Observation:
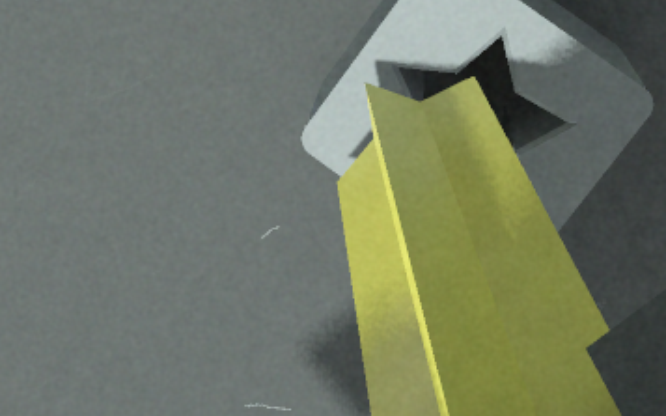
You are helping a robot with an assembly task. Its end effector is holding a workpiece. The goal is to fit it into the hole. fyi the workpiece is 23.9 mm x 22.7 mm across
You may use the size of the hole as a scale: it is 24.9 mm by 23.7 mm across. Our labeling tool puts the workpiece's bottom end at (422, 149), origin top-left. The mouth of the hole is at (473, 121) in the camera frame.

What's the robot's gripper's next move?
Tilt the workpiece's tail end 7 deg to the left and 4 deg toward the top of the picture, pivoting on its tip. Roll it 16 deg anticlockwise, as seen from its tail end. Shift the workpiece 7.0 mm to the right and 1.7 mm toward the top of the picture. Then push it straight in.

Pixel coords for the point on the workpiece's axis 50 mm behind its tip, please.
(476, 309)

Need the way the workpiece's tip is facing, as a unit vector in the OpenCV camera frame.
[0.05, -0.16, 0.98]

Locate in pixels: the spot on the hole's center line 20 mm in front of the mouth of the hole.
(476, 158)

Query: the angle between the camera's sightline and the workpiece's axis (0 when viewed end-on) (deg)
20 deg

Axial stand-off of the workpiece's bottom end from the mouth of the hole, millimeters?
Hard to tell from nearly end-on: probably 0 to 16 mm. A look from the side would settle it.

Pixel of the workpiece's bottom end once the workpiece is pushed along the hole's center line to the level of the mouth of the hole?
(423, 131)

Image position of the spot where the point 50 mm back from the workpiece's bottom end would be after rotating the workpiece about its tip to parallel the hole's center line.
(415, 274)
